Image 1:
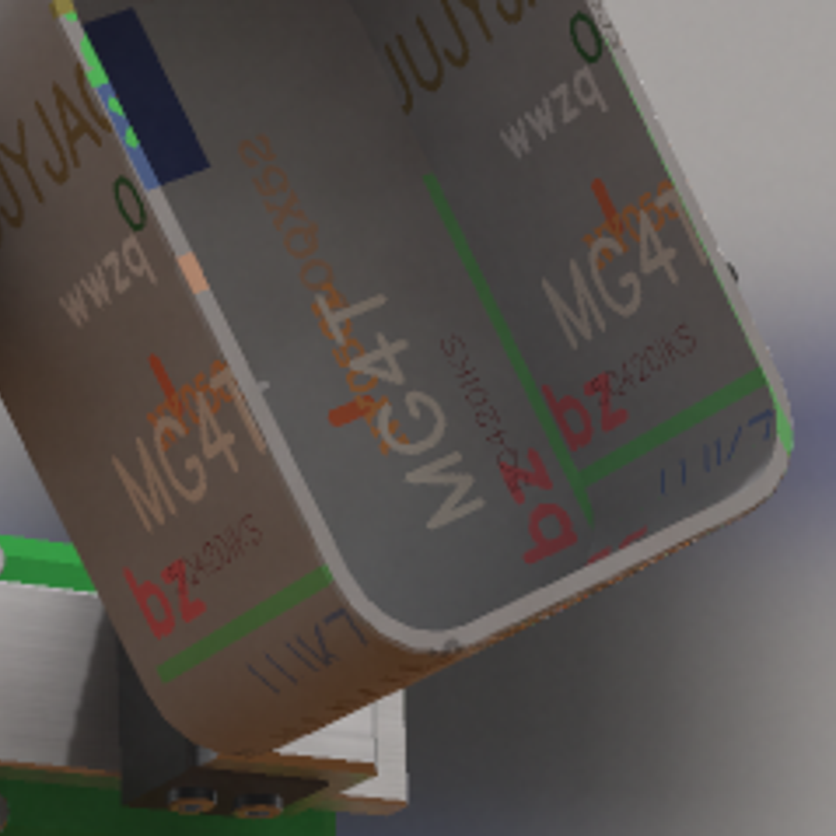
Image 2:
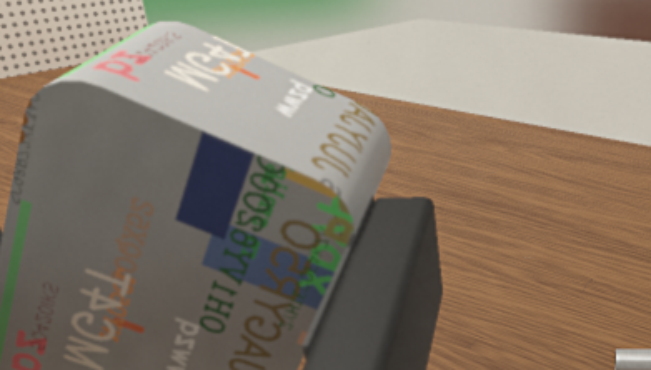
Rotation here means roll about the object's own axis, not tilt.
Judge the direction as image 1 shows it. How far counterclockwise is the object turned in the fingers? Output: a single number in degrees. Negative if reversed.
28.2

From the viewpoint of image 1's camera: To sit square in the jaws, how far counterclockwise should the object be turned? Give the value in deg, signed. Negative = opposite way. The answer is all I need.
-28.2

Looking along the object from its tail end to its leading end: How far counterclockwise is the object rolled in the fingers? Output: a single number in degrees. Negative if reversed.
-28.2

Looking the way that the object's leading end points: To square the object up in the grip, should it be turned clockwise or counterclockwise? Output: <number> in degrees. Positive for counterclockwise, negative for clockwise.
28.2
